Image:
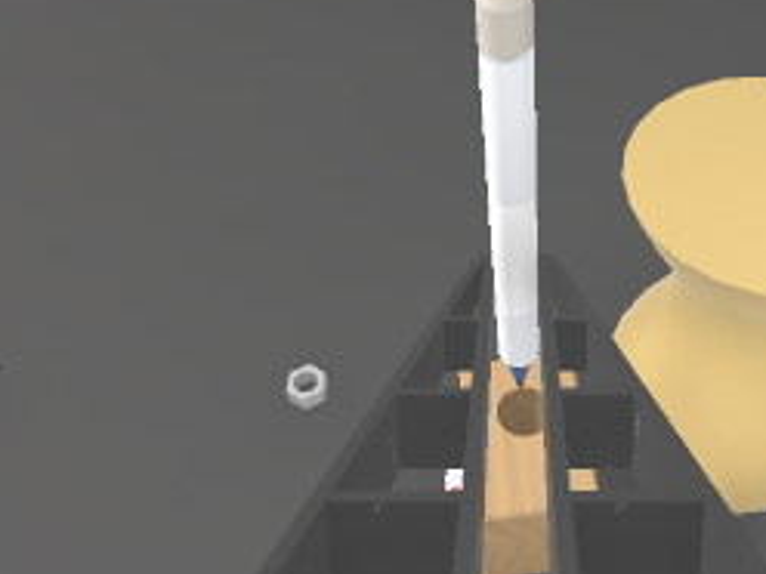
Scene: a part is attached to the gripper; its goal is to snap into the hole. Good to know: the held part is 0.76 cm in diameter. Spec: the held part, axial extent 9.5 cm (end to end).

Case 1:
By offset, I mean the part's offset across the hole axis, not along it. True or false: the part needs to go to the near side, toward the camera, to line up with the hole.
True
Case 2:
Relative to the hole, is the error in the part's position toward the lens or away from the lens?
Away from the lens
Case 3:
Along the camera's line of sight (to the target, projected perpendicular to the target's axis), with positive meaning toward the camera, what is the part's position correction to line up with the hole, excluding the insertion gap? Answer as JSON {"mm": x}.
{"mm": 3.0}
